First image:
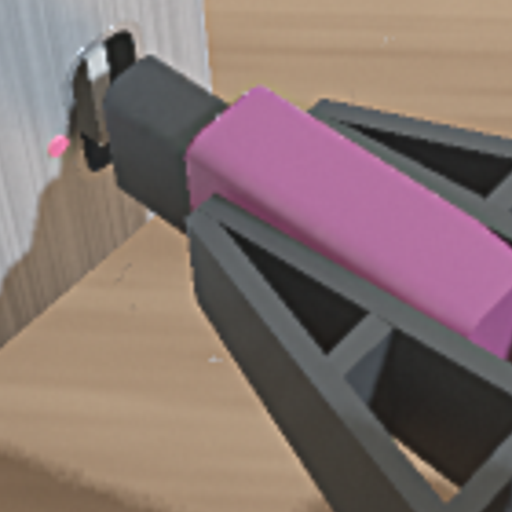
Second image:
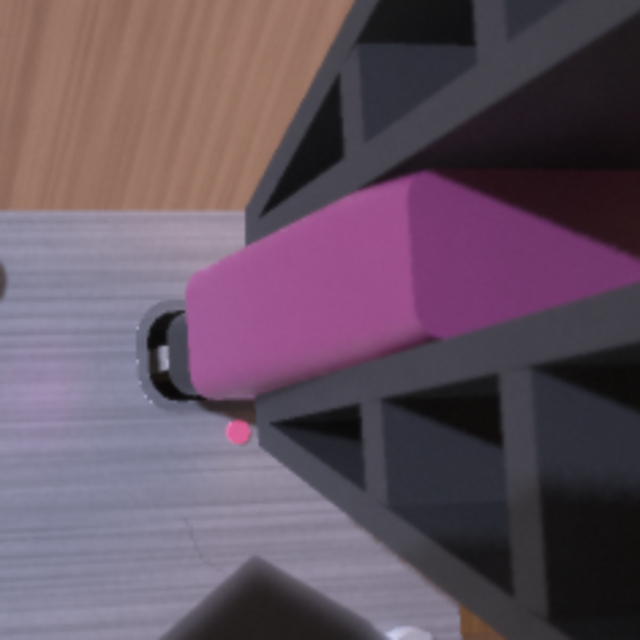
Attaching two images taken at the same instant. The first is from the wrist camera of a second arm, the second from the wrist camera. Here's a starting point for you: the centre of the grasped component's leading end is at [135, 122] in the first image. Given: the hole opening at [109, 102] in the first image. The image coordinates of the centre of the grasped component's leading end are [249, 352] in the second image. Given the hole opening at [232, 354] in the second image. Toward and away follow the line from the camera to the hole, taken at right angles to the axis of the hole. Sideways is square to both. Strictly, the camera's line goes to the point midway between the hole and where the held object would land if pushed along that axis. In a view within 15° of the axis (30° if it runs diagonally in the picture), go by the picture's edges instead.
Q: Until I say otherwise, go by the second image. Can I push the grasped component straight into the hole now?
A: Yes. It's lined up and straight, so push it straight in.
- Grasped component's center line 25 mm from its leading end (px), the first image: [349, 267]
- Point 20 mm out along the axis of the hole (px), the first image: [274, 214]
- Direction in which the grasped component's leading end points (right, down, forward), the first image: [-0.75, -0.44, 0.49]
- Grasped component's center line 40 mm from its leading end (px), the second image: [567, 254]
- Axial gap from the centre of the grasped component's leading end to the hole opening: 3.6 mm
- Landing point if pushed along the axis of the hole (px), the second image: [231, 358]
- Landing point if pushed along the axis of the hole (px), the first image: [107, 103]
